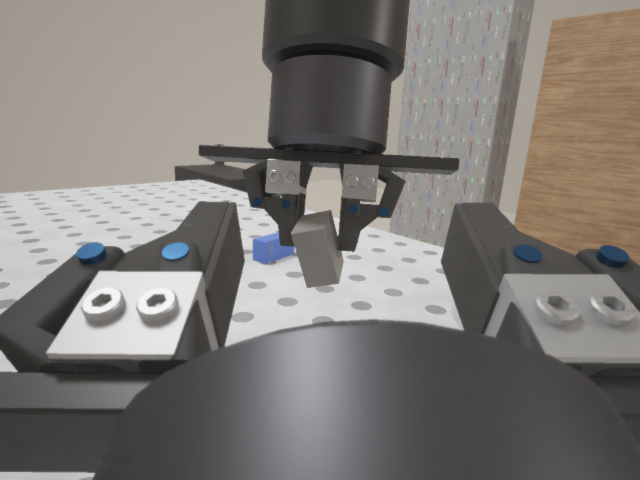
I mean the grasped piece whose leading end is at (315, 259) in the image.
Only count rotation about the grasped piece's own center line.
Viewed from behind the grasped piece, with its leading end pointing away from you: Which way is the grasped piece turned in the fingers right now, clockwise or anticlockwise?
Clockwise
